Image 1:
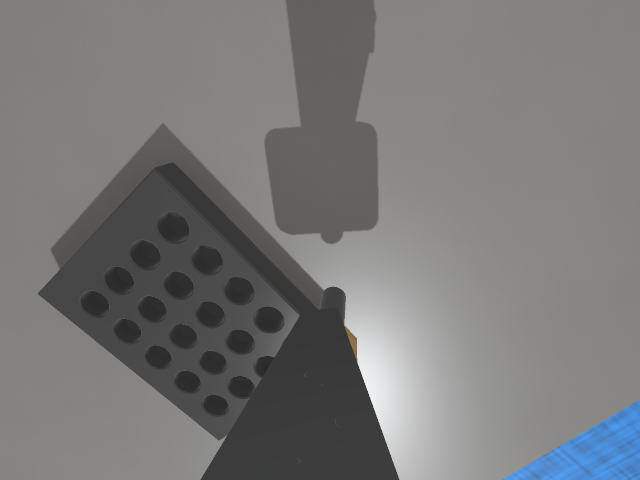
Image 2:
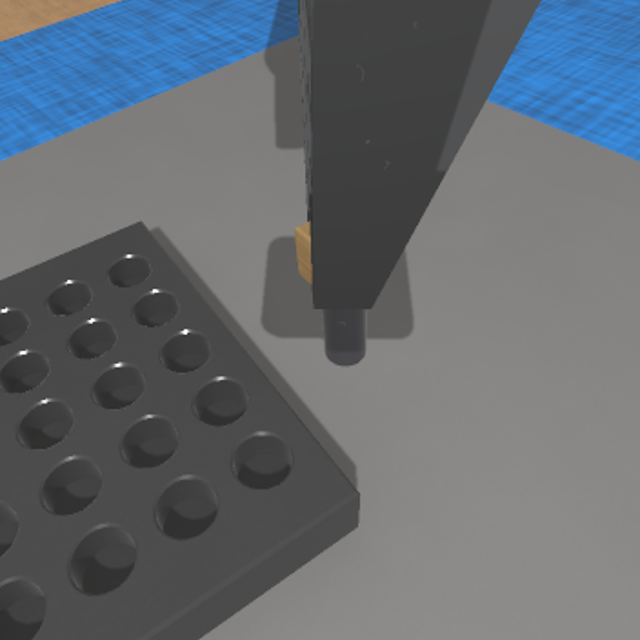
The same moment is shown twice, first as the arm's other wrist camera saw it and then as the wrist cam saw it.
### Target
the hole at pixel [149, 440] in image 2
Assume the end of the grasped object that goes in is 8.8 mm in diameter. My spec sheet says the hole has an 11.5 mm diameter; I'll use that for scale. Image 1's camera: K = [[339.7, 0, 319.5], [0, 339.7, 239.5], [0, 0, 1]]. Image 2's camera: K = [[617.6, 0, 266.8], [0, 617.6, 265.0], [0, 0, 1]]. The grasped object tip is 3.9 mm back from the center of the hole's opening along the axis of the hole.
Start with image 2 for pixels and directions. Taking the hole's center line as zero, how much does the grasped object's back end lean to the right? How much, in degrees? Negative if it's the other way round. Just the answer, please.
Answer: -2
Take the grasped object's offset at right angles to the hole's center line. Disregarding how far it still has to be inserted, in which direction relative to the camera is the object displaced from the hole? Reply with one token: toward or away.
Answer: away
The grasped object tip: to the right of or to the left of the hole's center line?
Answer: Right
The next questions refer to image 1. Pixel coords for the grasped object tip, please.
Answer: (333, 297)
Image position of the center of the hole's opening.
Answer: (239, 342)
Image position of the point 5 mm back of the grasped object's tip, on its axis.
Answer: (332, 304)
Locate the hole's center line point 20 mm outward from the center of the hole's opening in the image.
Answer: (223, 378)
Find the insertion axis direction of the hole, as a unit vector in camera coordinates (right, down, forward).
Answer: [0.06, -0.34, 0.94]
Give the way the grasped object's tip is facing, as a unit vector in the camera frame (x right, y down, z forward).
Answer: [0.10, -0.35, 0.93]
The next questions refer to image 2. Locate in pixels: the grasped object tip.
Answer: (345, 349)
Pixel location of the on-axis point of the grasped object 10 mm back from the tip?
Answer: (344, 318)
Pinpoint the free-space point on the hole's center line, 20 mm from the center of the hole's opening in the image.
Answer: (126, 381)
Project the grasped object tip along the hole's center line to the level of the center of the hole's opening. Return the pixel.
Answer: (345, 361)
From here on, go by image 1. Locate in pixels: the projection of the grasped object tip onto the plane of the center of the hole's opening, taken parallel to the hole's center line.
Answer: (334, 292)
